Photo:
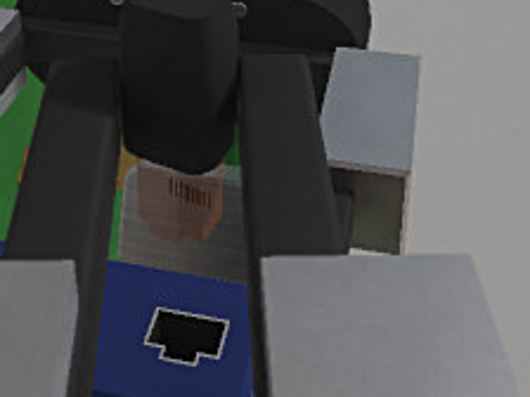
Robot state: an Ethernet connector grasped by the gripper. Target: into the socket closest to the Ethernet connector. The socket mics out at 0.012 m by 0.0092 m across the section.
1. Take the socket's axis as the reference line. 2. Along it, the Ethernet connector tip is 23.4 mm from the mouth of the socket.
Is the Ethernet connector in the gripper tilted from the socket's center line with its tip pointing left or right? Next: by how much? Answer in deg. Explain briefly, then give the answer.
Tip at [180, 217]
30 mm back along its center line: [178, 60]
If it were straight, that would be at [173, 58]
The difference has a component of 4.6 px right
At about 6.87 px/mm, that's 4.6 / 6.87 = 0.7 mm
Its rear end leans asin(0.7 / 30) = 1° that way, so its tip points left
=> left, 1°
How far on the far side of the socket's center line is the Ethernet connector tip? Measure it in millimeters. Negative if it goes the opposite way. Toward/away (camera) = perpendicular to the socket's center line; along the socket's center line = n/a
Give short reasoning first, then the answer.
Tip at [180, 217], socket at [187, 332]
Gap along the axis ≈ 23.4 mm
Pushed straight in, it lands at [185, 323]
Its miss has a component of 9.5 px away from the camera
Scale that way ≈ 4.78 px/mm
Offset = 9.5 / 4.78 = 2.0 mm
=> 2.0
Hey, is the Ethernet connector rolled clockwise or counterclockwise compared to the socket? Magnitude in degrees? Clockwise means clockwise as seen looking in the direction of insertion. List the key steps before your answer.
Across its tip, its midline runs from [149, 205] to [213, 229]
Matched to the socket, that would run from [146, 211] to [216, 224]
So it's rolled about 12° clockwise
=> clockwise, 12°
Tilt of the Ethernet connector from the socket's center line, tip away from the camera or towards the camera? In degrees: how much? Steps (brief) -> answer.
If it were straight, the Ethernet connector would be seen about 48° from end-on
It's seen about 47° from end-on
Its rear end leans 48 - 47 = 1° towards the camera, so its tip points away from the camera
=> away, 1°
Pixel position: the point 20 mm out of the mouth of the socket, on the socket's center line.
[183, 242]
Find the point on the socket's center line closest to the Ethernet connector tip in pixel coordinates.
[182, 226]
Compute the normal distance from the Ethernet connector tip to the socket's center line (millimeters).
2.0 mm
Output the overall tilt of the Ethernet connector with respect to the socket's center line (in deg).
2°
